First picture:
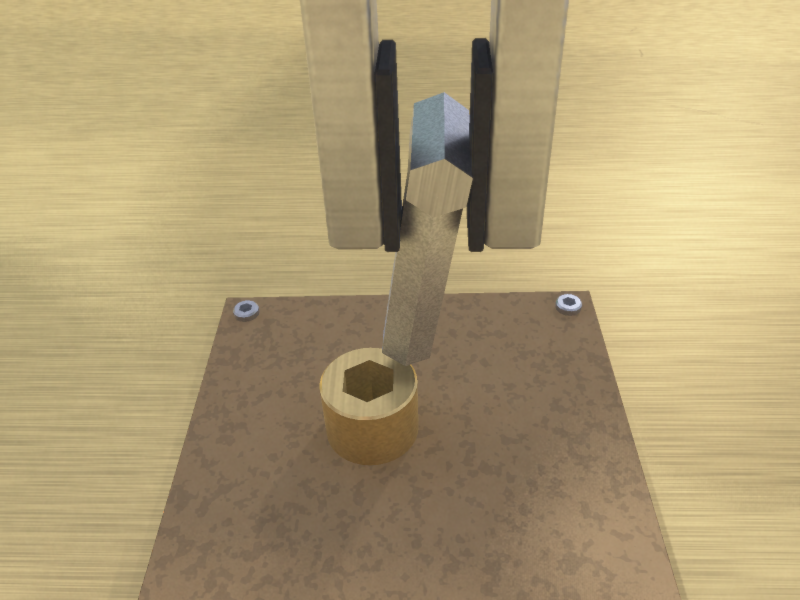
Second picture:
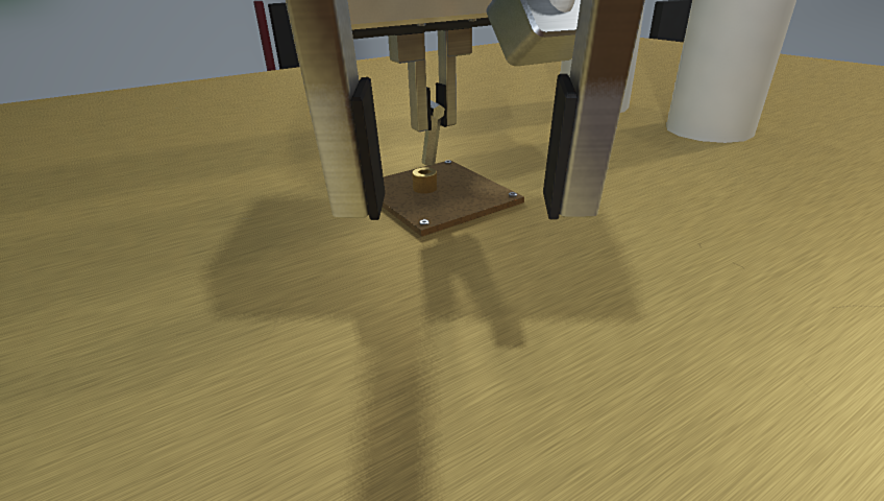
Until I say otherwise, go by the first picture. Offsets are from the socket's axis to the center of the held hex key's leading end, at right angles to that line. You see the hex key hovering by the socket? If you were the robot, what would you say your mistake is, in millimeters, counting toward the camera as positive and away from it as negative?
-4.6 mm
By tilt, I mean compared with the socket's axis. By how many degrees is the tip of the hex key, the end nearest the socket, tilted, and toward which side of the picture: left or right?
8° to the left
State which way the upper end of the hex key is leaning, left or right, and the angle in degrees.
Right, 8 degrees
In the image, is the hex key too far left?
No
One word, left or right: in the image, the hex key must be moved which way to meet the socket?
left
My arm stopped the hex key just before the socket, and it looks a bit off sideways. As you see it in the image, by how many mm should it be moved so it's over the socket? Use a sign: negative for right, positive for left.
+6.7 mm
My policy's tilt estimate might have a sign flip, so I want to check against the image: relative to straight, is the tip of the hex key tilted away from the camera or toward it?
The tip is tilted away from the camera.
